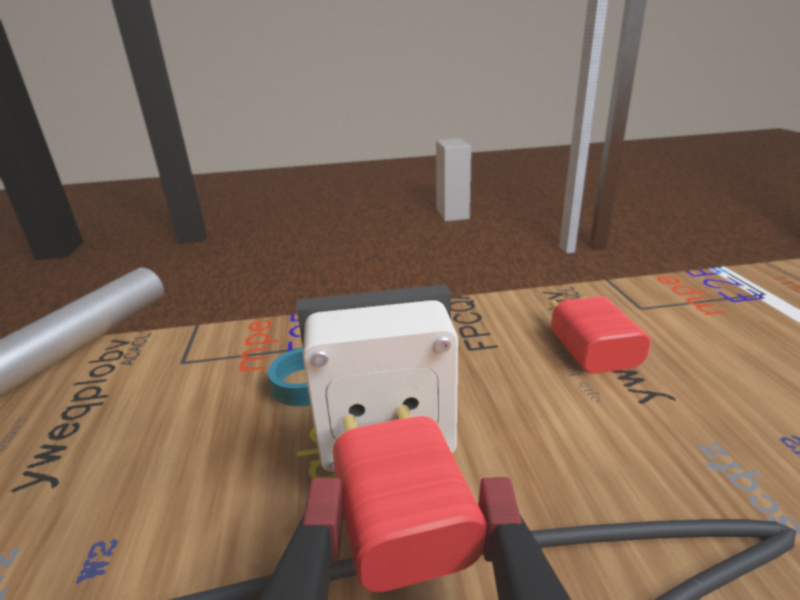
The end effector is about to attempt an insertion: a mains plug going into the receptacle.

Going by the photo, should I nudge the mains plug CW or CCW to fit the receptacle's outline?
Nudge it 2.5° CCW.

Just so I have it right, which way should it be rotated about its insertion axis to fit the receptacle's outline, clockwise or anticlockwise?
Anticlockwise

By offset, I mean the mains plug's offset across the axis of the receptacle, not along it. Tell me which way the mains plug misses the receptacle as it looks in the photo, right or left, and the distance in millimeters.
Left, 3.2 millimeters

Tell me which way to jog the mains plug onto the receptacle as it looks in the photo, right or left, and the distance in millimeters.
Right, 3.2 millimeters

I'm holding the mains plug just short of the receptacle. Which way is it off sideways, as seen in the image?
Left.

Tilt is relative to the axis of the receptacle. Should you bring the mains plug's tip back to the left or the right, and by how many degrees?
The right, 7.5°

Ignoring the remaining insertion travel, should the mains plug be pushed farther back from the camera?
No.

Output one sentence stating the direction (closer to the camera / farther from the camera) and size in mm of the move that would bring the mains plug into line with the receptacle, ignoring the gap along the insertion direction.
Move it 1.0 mm closer to the camera.
